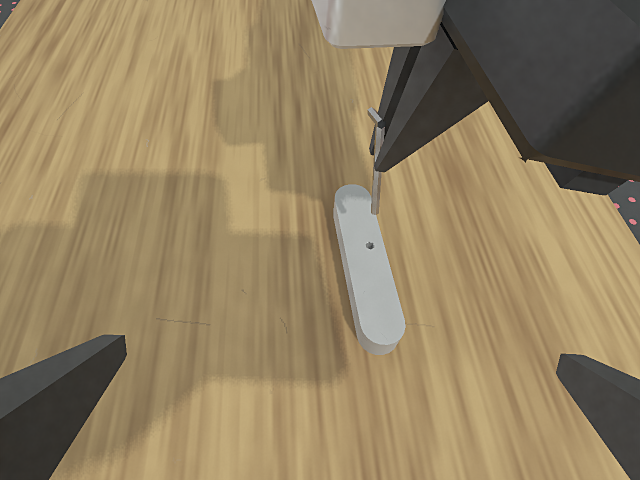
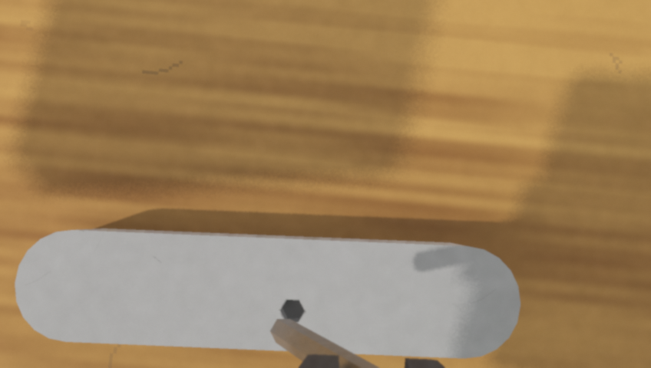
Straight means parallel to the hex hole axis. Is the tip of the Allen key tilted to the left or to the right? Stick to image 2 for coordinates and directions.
The tip is tilted to the left.
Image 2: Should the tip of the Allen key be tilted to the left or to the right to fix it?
The tip should be tilted to the right.
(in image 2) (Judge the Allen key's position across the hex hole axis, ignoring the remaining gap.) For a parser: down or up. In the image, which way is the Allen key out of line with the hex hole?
up
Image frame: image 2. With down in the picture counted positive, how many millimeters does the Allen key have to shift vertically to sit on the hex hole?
2 mm
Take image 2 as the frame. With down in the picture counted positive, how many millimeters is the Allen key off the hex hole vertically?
-2 mm
